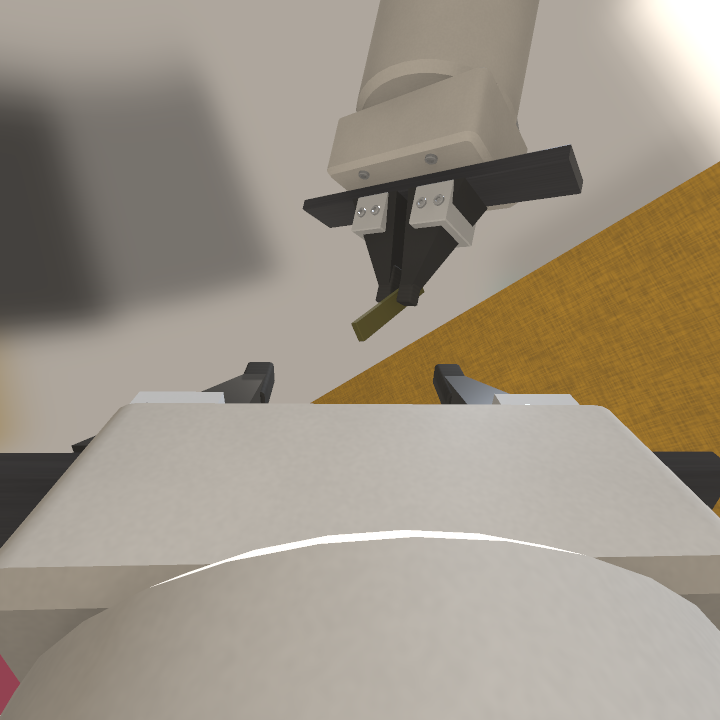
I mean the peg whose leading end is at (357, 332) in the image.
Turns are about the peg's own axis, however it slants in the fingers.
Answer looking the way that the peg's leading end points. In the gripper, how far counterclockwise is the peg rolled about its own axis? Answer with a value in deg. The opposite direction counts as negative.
-10.6

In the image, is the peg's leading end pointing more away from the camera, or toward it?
toward
